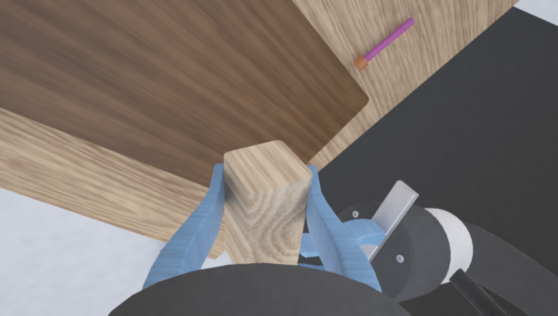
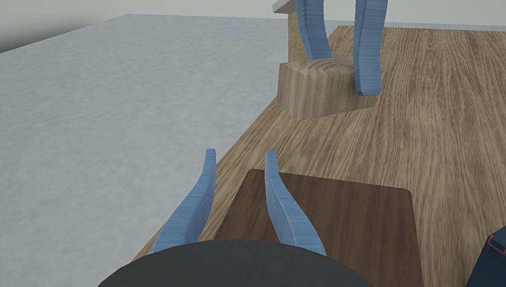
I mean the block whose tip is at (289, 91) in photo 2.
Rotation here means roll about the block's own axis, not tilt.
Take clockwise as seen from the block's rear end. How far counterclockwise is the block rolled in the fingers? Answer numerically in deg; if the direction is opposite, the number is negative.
28
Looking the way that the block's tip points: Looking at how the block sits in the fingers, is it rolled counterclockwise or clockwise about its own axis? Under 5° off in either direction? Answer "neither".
Counterclockwise
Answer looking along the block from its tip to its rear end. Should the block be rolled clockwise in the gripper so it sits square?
No
